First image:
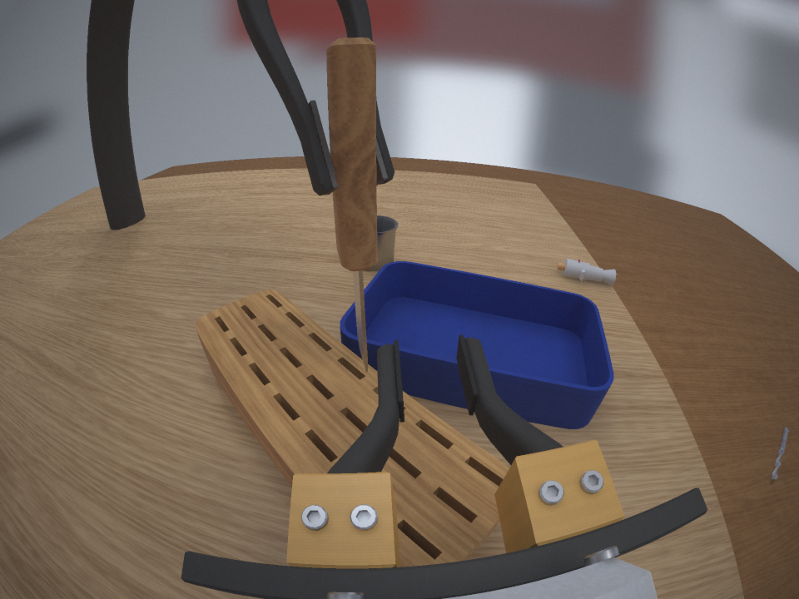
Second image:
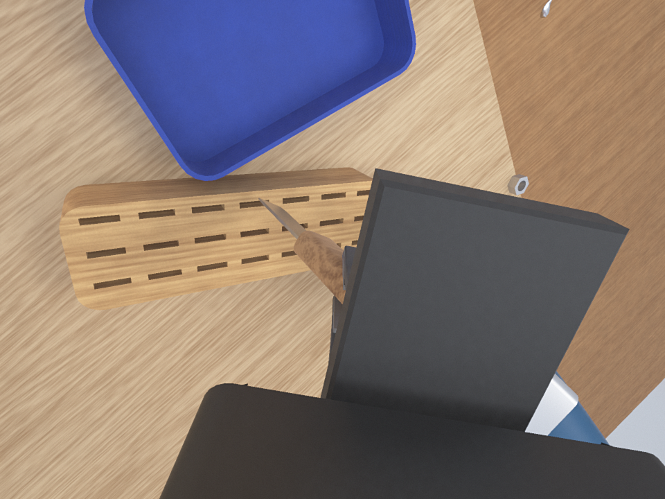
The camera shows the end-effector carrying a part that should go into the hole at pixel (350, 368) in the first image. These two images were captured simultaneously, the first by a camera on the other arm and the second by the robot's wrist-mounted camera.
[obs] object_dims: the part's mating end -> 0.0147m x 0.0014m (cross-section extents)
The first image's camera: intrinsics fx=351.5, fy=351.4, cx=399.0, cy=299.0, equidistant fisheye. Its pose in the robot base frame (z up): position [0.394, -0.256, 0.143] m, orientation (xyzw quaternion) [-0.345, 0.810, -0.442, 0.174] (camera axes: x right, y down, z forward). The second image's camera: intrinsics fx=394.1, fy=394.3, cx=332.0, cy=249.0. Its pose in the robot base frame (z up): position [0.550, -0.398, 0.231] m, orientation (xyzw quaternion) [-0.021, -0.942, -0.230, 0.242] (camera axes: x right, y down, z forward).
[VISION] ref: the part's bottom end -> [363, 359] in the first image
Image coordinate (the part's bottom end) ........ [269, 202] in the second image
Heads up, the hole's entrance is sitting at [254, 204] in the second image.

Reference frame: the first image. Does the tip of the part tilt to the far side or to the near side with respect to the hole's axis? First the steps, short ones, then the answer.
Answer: Tip at [363, 359]
50 mm back along its center line: [356, 257]
If it were straight, that would be at [358, 253]
The difference has a component of 3.8 px to the near side
At about 1.28 px/mm, that's 3.8 / 1.28 = 3.0 mm
Its rear end leans asin(3.0 / 50) = 3° that way, so its tip points to the far side
So: Far side

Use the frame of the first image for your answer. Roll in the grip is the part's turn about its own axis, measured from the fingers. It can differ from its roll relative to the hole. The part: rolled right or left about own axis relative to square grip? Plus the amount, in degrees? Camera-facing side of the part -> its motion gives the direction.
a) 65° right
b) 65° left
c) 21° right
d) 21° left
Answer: d

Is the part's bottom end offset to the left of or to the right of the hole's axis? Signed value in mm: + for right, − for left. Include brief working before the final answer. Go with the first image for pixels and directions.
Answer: Tip at [363, 359], hole at [350, 368]
Gap along the axis ≈ 7.5 mm
Pushed straight in, it lands at [364, 372]
Its miss has a component of 12.9 px right
Scale that way ≈ 2.25 px/mm
Offset = 12.9 / 2.25 = 5.7 mm
So: 5.7

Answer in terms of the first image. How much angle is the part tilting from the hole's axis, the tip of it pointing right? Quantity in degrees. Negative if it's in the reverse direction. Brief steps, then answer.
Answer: Tip at [363, 359]
50 mm back along its center line: [356, 257]
If it were straight, that would be at [358, 253]
The difference has a component of 2.1 px left
At about 2.91 px/mm, that's 2.1 / 2.91 = 0.7 mm
Its rear end leans asin(0.7 / 50) = 1° that way, so its tip points right
So: 1

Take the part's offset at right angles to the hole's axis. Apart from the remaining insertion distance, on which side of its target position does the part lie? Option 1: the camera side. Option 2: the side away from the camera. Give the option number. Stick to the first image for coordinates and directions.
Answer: 1

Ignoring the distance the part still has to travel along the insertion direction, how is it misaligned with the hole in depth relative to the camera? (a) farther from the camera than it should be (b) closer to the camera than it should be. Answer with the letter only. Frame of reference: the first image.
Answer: b

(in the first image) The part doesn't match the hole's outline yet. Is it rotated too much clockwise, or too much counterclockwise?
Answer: It's rotated too much clockwise.

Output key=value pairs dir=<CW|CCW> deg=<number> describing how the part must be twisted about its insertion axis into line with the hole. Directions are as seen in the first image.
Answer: dir=CCW deg=29
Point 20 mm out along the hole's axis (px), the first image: [347, 333]
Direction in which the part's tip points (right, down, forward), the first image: [-0.02, 0.80, 0.60]
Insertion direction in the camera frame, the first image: [-0.02, 0.84, 0.55]
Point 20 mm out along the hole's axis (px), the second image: [266, 217]
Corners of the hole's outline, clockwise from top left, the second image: [239, 202], [269, 199], [269, 205], [239, 208]
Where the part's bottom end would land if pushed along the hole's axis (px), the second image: [264, 198]

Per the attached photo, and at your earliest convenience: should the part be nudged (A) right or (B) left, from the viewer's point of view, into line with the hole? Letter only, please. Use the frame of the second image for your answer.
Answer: B

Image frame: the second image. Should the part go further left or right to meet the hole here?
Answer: left

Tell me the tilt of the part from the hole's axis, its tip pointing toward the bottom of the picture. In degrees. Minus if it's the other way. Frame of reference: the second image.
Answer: -3

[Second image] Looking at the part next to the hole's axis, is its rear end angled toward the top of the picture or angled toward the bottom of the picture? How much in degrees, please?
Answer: Down, 3°
